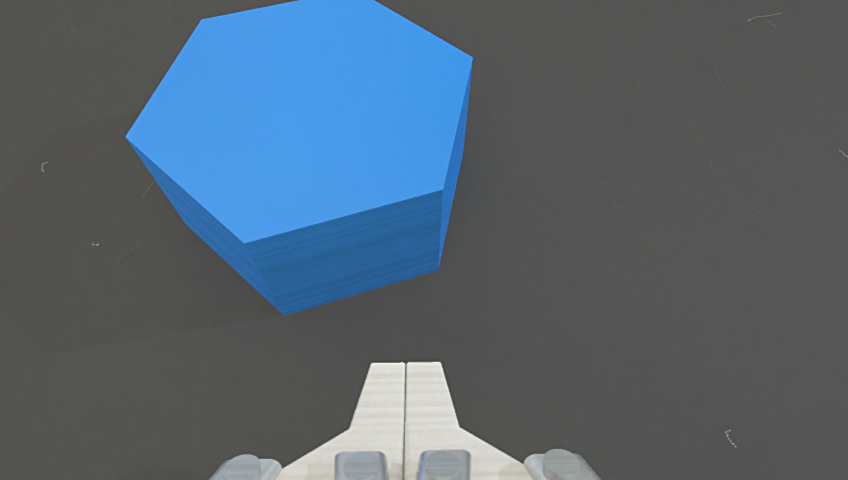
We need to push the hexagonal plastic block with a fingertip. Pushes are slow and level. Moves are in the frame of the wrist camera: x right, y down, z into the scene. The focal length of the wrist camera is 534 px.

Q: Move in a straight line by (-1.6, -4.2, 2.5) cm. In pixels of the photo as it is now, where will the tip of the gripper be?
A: (340, 199)

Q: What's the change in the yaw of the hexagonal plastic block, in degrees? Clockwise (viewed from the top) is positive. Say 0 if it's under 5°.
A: 0
